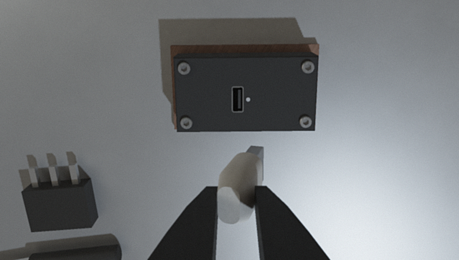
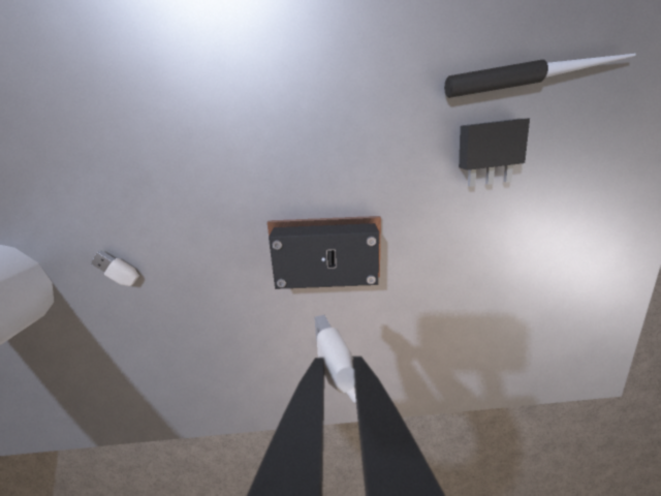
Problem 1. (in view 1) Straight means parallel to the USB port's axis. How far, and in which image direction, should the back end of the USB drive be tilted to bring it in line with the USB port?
17° to the right
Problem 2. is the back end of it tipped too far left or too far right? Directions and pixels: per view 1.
left
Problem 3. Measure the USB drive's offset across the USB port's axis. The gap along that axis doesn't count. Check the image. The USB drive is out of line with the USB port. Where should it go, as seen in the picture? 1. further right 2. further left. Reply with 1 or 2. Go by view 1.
2
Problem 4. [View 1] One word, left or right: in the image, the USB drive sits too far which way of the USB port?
right
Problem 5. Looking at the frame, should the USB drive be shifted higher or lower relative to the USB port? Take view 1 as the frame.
Higher
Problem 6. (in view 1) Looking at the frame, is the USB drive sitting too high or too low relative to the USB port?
Too low
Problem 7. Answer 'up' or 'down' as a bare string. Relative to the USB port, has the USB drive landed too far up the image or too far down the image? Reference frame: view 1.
down
